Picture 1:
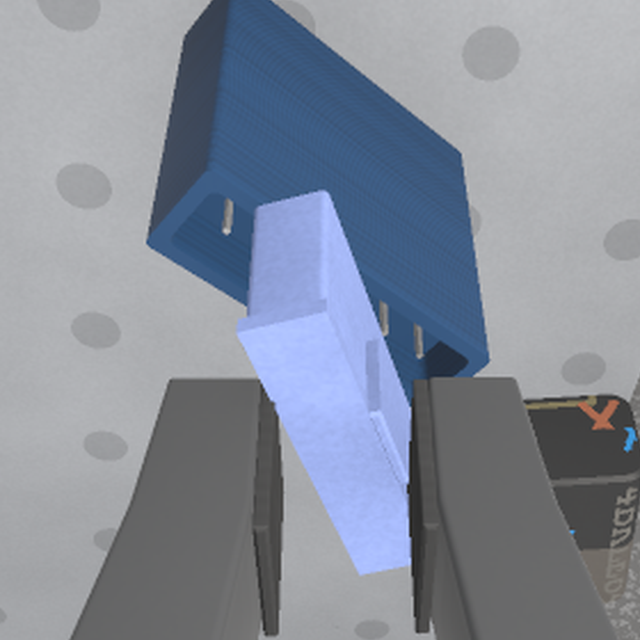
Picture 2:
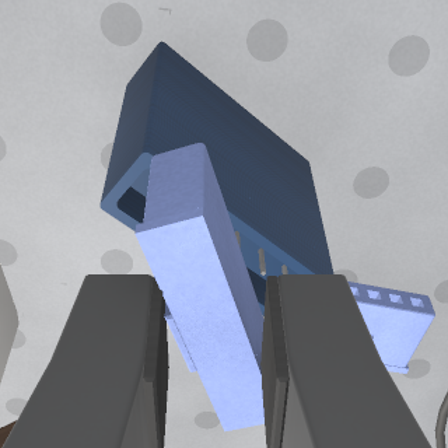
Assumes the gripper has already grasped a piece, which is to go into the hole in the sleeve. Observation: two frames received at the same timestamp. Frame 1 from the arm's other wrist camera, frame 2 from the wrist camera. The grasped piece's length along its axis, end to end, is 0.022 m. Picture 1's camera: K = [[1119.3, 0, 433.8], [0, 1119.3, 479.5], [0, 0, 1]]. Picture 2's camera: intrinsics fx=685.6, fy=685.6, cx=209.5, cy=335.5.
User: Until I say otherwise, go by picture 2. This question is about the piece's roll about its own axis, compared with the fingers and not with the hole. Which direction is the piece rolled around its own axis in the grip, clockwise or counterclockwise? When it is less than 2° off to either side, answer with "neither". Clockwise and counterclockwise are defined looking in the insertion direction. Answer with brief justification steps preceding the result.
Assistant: Across its leading end, its midline runs from (190, 257) to (239, 244)
Square in the fingers, that would run from (189, 251) to (240, 251)
So it's rolled about 17° counterclockwise
So: Counterclockwise
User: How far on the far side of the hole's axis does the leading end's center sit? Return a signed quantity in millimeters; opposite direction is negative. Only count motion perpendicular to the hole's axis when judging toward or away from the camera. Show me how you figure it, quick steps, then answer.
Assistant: Picture 2: leading end at (214, 251), hole at (225, 251)
Picture 1: leading end at (343, 328), hole at (328, 305)
Let g be the gap along the axis, d the offset away from picture 2's camera, and s the offset to the right in picture 2
s ≈ -1.8 mm
In picture 2 it looks -0.2 mm out along the axis: 0.58 g + 0.82 d + 0.01 s = -0.2
In picture 1 it looks 2.8 mm out along the axis: 0.63 g - 0.77 d + 0.04 s = 2.8
Solving: g = 2.3 mm, d = -1.8 mm
So: -1.8
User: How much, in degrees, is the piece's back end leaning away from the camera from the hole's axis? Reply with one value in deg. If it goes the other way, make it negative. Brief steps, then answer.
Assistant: If it were straight, the piece would be seen about 35° from end-on
It's seen about 35° from end-on
Its back end leans 35 - 35 = 0°
So: 0
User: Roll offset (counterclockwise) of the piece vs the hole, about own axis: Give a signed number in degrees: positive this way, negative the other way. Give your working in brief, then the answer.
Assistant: Across its leading end, its midline runs from (190, 257) to (239, 244)
Matched to the hole, that would run from (198, 266) to (231, 234)
So it's rolled about 33° clockwise
So: -33
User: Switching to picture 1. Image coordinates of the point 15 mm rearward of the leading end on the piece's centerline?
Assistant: (344, 416)
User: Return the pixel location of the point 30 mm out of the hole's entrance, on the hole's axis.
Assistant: (327, 491)
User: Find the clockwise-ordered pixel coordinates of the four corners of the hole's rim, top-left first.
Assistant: (213, 188), (472, 361), (423, 401), (166, 241)
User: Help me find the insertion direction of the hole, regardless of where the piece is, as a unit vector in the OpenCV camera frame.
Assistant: [-0.06, -0.75, 0.66]
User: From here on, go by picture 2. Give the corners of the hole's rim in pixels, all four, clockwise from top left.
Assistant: (147, 165), (325, 293), (289, 323), (113, 205)
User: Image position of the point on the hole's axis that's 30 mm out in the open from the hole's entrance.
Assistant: (228, 377)
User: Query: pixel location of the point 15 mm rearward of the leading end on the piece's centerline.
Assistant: (215, 308)
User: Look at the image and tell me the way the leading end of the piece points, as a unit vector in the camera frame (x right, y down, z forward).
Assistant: [0.00, -0.67, 0.74]
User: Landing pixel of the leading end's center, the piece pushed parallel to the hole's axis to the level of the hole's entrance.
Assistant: (214, 243)
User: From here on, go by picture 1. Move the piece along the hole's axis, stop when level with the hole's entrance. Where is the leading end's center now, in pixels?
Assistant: (343, 316)
